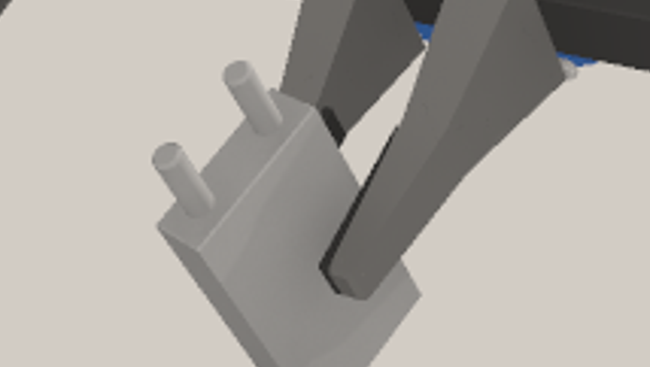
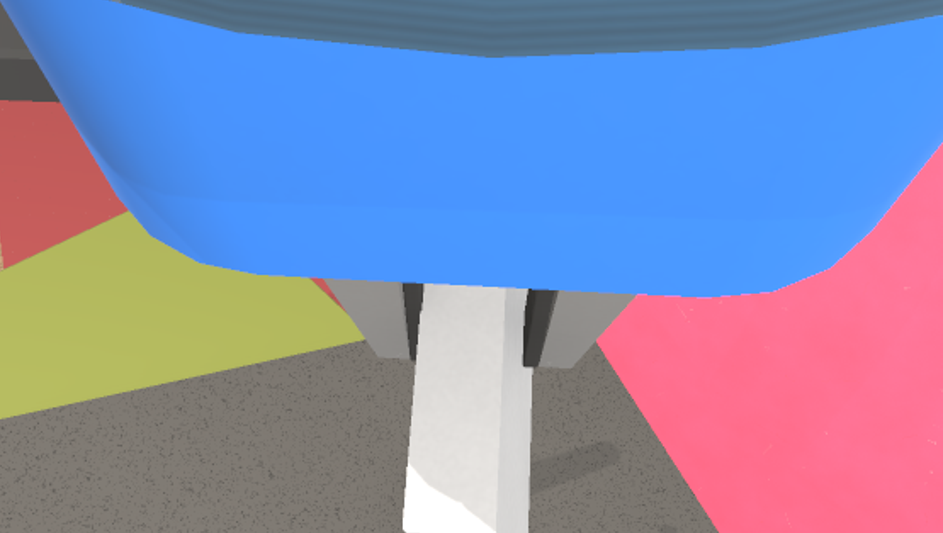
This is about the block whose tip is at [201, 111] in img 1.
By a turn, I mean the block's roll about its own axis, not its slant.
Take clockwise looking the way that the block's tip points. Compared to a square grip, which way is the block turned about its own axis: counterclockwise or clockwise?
counterclockwise
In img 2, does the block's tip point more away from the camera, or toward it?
away
